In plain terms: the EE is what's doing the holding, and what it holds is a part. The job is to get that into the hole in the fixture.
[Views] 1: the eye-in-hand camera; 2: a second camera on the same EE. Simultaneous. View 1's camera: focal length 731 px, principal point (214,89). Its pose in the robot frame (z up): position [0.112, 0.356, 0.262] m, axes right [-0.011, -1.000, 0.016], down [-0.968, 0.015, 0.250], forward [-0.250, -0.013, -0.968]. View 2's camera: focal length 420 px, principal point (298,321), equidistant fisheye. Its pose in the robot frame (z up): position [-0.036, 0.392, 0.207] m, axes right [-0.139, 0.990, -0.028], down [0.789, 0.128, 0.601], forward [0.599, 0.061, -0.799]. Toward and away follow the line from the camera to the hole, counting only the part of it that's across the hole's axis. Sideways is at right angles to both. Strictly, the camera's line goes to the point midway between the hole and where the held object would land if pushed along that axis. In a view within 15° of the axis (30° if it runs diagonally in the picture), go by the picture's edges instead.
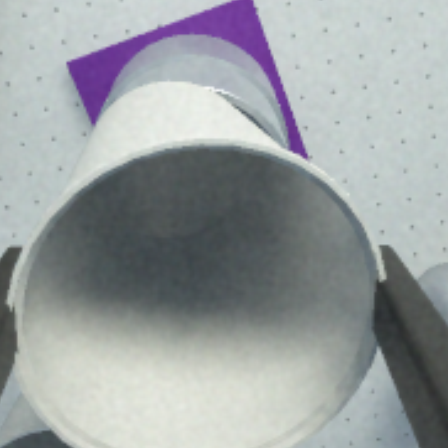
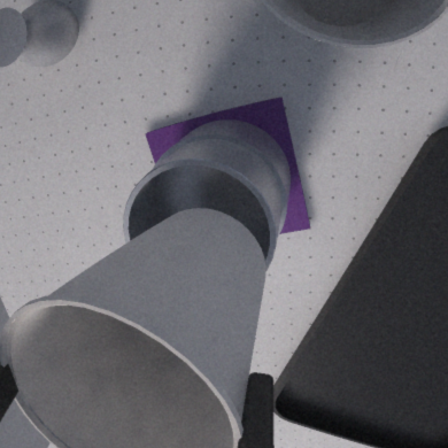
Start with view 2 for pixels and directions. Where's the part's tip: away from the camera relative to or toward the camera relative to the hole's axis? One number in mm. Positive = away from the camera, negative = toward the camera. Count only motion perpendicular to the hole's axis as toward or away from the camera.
7
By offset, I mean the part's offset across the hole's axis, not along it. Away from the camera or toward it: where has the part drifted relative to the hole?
Away from it
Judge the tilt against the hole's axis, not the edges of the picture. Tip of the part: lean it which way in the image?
Left
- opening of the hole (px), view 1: (189,188)
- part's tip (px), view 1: (170,162)
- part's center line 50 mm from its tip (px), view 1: (188,249)
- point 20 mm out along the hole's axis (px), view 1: (188,219)
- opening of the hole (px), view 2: (196,236)
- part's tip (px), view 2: (206,265)
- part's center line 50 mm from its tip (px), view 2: (150,350)
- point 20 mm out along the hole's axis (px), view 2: (182,262)
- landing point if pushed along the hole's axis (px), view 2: (208,259)
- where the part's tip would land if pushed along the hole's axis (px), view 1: (171,156)
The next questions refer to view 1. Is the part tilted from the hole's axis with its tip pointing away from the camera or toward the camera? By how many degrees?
0°
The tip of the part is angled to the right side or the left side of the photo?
It is angled to the left side.
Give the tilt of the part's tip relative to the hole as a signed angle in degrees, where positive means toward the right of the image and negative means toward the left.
-7°
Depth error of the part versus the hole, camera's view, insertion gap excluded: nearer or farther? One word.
nearer
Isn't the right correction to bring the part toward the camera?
No
